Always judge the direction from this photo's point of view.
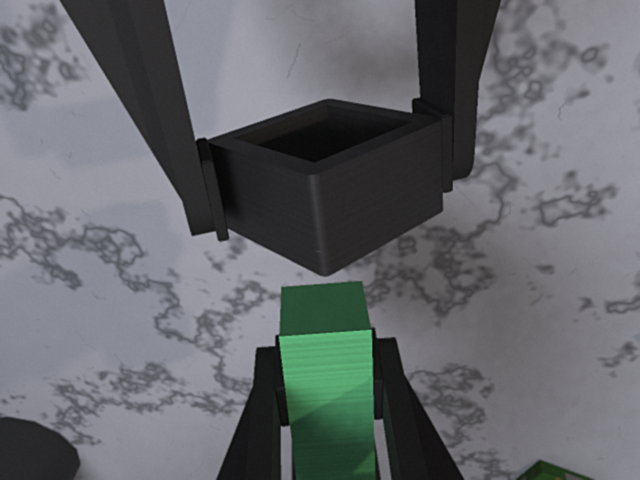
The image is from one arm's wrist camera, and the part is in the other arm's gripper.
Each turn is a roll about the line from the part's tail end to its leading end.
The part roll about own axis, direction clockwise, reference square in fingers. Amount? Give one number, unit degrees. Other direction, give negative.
-27
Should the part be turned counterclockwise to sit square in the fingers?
no
